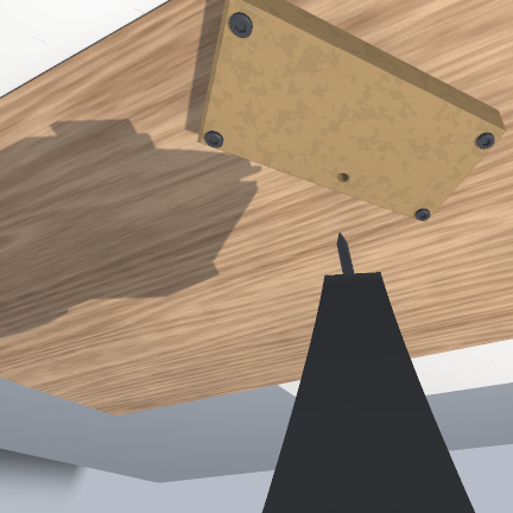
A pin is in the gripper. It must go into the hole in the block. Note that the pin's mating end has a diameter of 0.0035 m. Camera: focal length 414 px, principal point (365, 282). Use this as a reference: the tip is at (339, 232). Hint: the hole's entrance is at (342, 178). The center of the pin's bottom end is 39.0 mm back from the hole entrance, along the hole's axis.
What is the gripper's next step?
Tilt the pin's tail end 9.0° left and 6.4° away from the camera, pivoting on its tip. Move the pin 0.9 mm right and 11.0 mm away from the camera. Then push it straight in.
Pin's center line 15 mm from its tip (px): (346, 265)
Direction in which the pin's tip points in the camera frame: [-0.19, -0.74, 0.65]
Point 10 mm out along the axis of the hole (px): (342, 195)
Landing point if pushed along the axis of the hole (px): (340, 155)
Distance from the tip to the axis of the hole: 11.0 mm
